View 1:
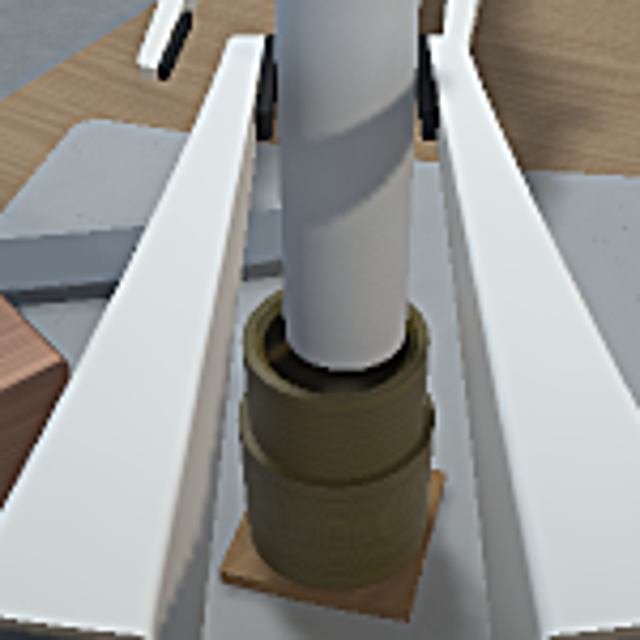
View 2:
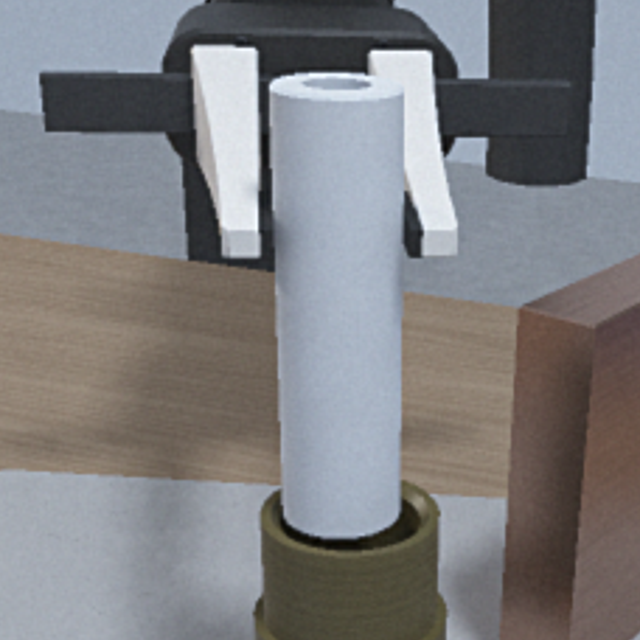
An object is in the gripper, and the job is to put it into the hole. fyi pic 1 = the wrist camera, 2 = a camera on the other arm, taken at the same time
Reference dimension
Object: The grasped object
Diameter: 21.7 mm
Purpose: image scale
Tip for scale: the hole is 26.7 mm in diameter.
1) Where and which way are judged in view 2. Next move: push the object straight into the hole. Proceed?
Yes. It's lined up and straight, so push it straight in.
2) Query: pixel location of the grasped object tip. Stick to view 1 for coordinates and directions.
(345, 328)
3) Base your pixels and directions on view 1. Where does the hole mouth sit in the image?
(335, 336)
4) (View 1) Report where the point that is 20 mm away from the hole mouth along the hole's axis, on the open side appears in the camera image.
(335, 255)
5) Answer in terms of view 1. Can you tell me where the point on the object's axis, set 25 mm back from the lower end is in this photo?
(346, 223)
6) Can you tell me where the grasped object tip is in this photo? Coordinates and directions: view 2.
(341, 509)
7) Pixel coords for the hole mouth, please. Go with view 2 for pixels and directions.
(350, 511)
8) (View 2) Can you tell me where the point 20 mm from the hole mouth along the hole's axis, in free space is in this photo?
(350, 414)
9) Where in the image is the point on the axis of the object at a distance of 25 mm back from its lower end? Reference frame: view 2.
(340, 386)
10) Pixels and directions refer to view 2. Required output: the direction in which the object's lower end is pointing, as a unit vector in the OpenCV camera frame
[-0.04, 0.90, 0.44]
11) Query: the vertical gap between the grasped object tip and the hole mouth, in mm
1
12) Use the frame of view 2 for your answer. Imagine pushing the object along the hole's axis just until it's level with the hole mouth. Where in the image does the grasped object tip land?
(341, 515)
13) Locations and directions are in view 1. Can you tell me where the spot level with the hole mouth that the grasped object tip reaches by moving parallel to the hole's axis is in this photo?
(345, 332)
